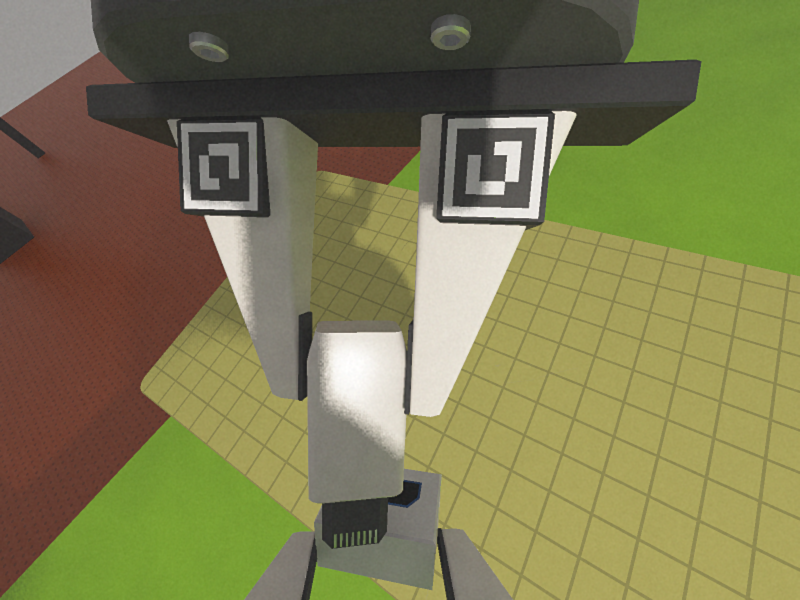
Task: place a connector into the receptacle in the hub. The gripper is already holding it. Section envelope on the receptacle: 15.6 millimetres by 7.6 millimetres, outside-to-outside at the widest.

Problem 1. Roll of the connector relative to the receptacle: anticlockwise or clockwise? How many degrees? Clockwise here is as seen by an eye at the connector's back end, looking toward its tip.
Anticlockwise, 21°

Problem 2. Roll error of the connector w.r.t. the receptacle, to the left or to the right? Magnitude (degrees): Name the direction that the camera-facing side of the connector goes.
Right, 21°

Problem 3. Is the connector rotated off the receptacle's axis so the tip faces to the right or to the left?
Left

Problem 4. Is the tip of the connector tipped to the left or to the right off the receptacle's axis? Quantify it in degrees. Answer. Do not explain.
Left, 2°

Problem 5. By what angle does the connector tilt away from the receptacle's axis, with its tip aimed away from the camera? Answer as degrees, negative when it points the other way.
-7

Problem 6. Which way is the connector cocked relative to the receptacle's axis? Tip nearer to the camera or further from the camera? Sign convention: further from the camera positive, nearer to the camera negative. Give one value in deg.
-7

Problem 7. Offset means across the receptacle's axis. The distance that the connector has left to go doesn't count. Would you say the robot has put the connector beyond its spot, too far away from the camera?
No

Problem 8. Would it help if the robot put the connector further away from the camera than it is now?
Yes
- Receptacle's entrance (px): [389, 490]
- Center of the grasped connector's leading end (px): [354, 533]
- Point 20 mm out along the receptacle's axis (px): [389, 429]
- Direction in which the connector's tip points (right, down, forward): [-0.04, 0.98, 0.18]
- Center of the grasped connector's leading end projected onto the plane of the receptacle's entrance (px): [354, 538]
